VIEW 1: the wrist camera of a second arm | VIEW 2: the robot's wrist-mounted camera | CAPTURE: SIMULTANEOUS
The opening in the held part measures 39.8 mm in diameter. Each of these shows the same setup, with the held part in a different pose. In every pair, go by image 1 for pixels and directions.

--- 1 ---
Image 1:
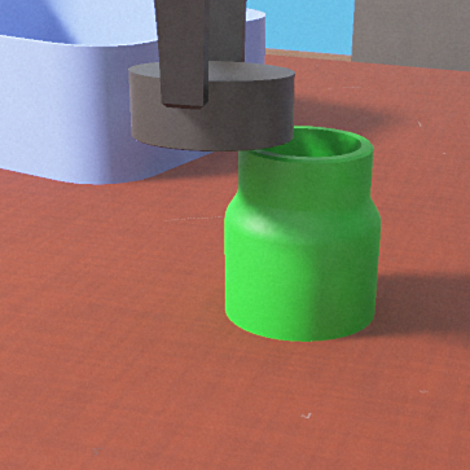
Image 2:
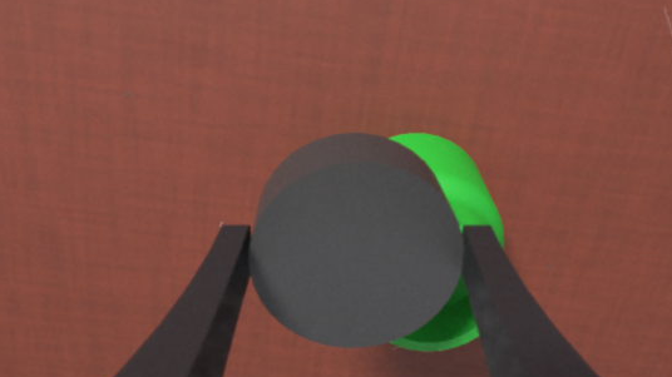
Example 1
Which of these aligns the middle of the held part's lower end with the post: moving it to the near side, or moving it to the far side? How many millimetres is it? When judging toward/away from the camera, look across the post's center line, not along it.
16.0 mm to the far side

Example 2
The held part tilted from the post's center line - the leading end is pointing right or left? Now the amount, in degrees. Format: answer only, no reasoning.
0°

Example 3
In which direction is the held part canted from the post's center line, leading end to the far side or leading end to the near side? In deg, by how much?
4° to the near side
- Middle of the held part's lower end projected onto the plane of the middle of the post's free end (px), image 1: [213, 154]
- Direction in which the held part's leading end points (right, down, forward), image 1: [-0.03, 0.91, 0.41]
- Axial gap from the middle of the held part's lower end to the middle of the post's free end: 5.1 mm

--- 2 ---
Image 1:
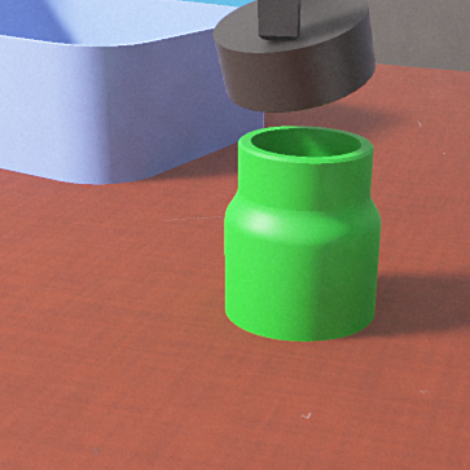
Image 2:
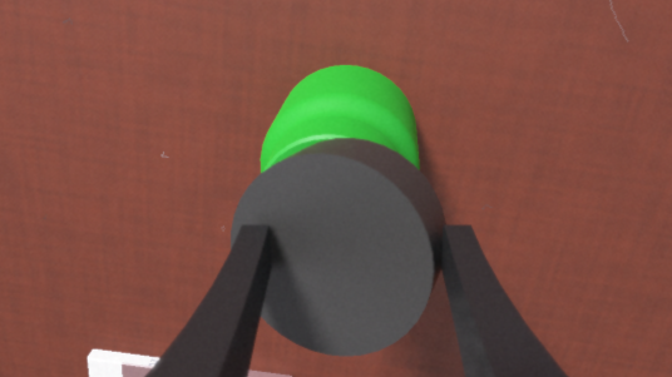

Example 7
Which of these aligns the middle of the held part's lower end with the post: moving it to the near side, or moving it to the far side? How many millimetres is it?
6.9 mm to the near side

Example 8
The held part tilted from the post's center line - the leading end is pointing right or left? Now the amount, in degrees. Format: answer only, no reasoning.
12° right

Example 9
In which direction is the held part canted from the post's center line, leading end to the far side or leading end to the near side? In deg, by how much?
13° to the far side
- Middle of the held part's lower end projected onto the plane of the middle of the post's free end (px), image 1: [298, 135]
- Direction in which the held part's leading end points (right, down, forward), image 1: [0.17, 0.74, 0.65]
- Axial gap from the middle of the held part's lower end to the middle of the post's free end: 16.6 mm

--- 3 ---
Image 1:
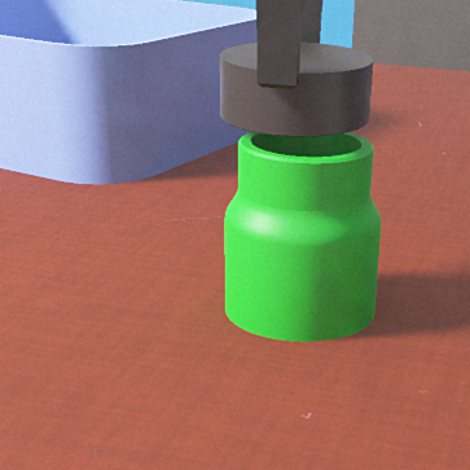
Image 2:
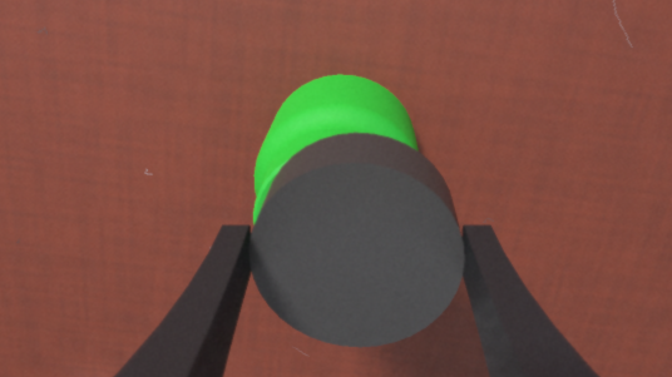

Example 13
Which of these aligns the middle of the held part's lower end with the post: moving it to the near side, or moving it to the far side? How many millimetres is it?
6.6 mm to the near side

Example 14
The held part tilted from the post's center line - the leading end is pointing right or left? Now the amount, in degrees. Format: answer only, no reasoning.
0°

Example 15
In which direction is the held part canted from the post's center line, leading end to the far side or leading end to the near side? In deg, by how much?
1° to the far side
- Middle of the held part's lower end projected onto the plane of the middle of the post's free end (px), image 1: [294, 135]
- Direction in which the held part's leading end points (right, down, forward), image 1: [-0.03, 0.87, 0.50]
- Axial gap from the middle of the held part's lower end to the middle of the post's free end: 5.6 mm

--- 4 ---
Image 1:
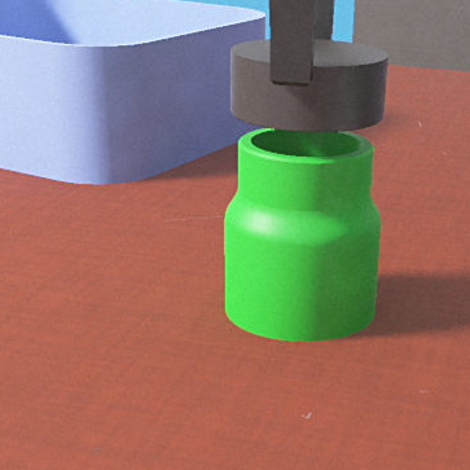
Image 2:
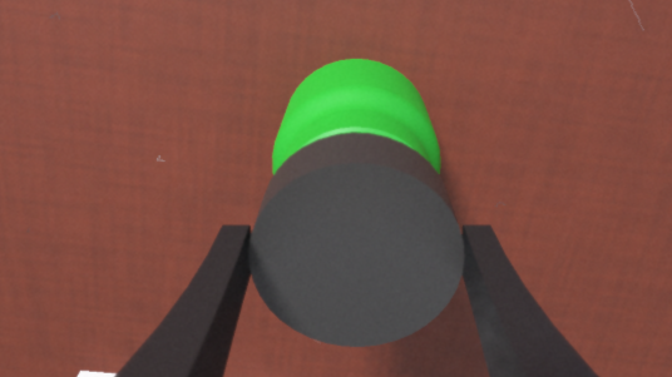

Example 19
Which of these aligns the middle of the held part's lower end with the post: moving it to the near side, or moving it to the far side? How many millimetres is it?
0.0 mm

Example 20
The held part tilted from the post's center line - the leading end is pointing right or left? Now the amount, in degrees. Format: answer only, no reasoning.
0°

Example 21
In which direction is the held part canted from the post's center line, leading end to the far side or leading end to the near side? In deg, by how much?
0°
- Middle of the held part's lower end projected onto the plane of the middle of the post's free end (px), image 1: [306, 141]
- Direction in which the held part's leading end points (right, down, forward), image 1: [-0.04, 0.88, 0.48]
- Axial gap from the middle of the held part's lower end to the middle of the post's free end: 8.1 mm

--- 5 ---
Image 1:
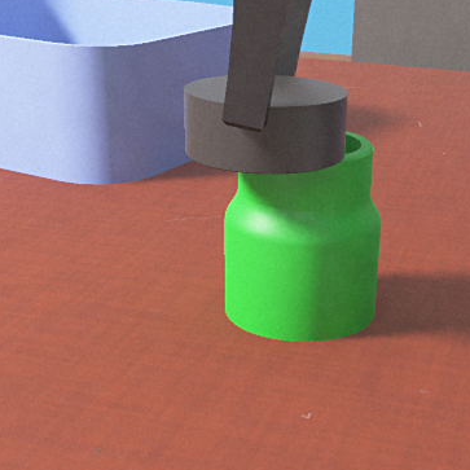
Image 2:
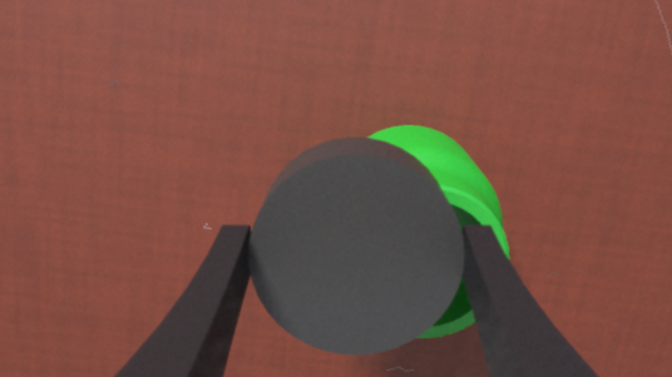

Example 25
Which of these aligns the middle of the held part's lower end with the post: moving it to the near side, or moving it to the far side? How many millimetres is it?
15.1 mm to the far side

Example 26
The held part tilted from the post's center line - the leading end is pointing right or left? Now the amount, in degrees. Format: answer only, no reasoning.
0°

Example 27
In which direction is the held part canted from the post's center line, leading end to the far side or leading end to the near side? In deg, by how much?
1° to the near side
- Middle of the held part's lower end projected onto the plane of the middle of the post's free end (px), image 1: [265, 154]
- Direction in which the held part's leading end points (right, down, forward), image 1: [-0.03, 0.89, 0.46]
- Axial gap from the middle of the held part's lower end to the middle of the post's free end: 0.5 mm
